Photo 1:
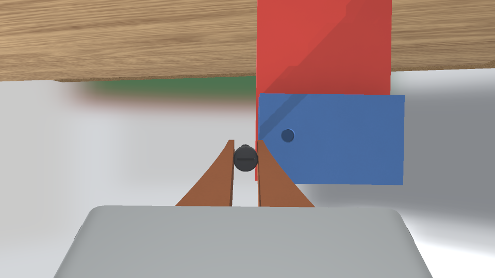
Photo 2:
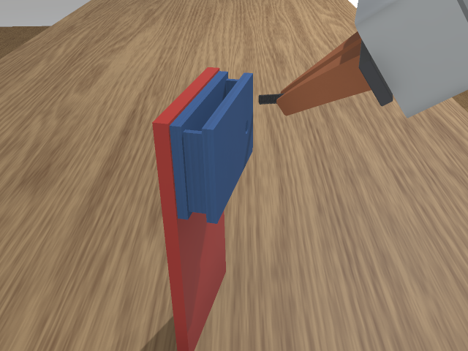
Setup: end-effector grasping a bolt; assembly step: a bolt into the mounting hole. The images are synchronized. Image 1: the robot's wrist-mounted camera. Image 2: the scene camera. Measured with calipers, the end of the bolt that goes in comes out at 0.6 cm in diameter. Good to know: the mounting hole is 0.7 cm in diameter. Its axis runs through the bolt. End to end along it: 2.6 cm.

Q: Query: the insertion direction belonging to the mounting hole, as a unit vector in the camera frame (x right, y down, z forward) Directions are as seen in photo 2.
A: [-0.97, -0.11, 0.22]

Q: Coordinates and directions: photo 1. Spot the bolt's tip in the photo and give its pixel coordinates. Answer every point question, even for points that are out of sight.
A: (245, 149)

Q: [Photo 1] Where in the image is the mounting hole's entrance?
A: (288, 135)

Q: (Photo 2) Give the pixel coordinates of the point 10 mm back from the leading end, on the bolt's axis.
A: (275, 98)

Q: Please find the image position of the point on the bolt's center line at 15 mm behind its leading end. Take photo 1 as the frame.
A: (245, 155)

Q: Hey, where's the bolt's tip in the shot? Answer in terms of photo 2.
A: (259, 99)

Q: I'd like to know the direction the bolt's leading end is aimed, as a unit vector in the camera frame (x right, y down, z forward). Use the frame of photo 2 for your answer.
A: [-0.95, 0.00, 0.30]

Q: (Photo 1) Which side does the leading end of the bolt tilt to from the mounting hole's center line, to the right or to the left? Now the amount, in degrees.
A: 1° left

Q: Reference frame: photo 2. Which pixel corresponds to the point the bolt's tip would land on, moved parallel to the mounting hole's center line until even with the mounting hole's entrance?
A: (255, 99)

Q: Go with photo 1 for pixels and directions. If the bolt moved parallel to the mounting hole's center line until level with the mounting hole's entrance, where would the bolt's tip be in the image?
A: (245, 149)

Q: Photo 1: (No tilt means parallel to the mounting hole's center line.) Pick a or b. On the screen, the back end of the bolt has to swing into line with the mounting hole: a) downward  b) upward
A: b

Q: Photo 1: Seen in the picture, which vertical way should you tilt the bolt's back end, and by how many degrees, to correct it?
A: Up, 8°

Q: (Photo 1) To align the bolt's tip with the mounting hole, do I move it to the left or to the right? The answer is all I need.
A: Right

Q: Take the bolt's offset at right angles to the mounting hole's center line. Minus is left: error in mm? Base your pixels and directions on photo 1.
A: -23.3 mm

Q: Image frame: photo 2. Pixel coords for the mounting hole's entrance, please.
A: (247, 126)

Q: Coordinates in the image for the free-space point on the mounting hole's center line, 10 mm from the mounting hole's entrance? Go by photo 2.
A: (264, 128)

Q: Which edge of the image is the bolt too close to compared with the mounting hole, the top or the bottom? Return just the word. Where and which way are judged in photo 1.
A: bottom

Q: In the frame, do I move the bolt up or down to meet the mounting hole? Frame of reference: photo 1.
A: up

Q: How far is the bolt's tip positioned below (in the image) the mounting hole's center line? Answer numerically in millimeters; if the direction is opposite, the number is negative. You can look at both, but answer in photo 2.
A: -16.2

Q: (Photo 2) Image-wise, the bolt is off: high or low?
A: High
